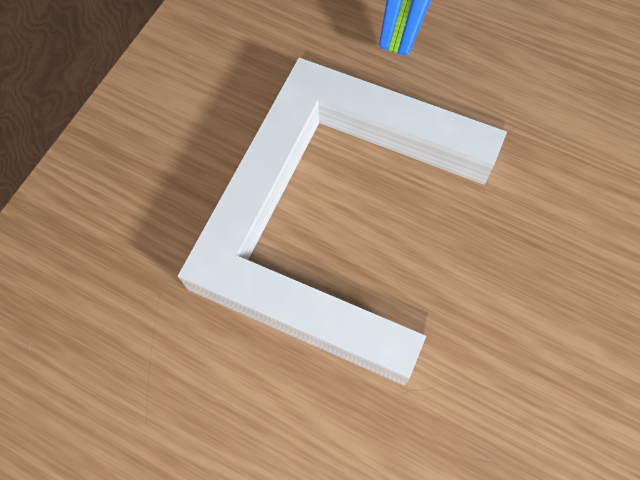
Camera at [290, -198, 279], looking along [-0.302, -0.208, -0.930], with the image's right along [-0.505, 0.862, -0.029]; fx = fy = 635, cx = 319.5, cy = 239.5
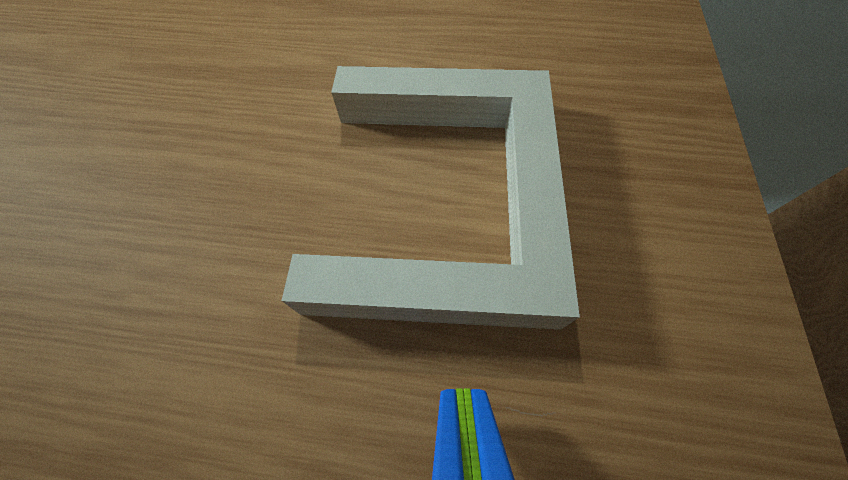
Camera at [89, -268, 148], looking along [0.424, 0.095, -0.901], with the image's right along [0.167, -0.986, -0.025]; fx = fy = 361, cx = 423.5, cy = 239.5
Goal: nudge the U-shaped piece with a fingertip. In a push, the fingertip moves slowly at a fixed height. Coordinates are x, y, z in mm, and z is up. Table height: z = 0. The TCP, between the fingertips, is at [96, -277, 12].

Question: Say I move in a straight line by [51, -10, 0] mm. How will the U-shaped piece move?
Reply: It slides, and turns counterclockwise by about 5° (seen from above).

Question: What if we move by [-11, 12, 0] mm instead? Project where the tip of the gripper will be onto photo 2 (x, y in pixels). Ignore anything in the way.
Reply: [423, 425]

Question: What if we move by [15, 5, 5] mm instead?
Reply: [456, 347]

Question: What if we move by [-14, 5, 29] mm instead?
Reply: [443, 444]

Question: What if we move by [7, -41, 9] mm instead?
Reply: [595, 392]
